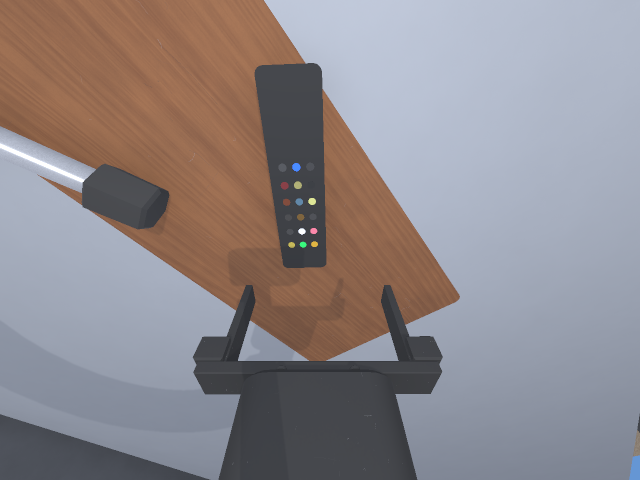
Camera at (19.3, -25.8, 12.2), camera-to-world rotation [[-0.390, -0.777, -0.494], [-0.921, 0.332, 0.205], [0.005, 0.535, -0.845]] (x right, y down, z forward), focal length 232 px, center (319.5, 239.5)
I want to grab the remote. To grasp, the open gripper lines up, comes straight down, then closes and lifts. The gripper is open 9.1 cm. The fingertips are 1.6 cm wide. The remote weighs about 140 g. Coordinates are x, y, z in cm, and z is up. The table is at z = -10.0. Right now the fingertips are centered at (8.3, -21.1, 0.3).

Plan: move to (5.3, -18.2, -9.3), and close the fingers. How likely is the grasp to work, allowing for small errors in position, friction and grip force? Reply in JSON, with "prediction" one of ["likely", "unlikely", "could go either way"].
{"prediction": "likely"}

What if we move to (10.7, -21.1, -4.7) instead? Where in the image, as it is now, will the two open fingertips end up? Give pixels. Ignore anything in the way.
(253, 231) and (361, 231)

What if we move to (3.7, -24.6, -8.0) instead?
(322, 256) and (406, 256)

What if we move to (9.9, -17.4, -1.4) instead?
(206, 275) and (325, 275)

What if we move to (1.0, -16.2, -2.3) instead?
(256, 336) and (347, 336)
